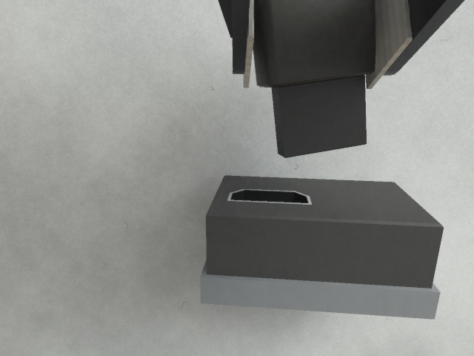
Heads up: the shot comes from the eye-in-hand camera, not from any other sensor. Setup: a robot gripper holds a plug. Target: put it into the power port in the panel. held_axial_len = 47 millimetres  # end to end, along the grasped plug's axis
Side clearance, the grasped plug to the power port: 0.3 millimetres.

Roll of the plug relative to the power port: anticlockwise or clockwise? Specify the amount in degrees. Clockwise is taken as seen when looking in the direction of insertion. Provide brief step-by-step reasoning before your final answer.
Across its tip, its midline runs from (278, 155) to (357, 141)
Matched to the power port, that would run from (277, 152) to (362, 143)
So it's rolled about 16° anticlockwise
Answer: Anticlockwise, 16 deg

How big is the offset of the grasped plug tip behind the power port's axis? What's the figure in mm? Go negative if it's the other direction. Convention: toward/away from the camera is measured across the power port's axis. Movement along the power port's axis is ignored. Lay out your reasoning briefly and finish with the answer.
Tip at (318, 148), power port at (269, 196)
Gap along the axis ≈ 16.5 mm
Pushed straight in, it lands at (314, 208)
Its miss has a component of 9.6 px toward the viewer
Scale that way ≈ 1.22 px/mm
Offset = 9.6 / 1.22 = 7.9 mm
Answer: -7.9

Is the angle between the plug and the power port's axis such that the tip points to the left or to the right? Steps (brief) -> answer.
Tip at (318, 148)
30 mm back along its center line: (310, 21)
If it were straight, that would be at (329, 19)
The difference has a component of 18.7 px to the left
At about 4.42 px/mm, that's 18.7 / 4.42 = 4.2 mm
Its tail end leans asin(4.2 / 30) = 8° that way, so its tip points to the right
Answer: Right
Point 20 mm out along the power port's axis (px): (272, 127)
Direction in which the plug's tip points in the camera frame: [0.13, 0.95, 0.28]
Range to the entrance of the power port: 10.6 cm
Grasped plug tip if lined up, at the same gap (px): (271, 140)
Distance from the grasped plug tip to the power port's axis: 14.8 mm
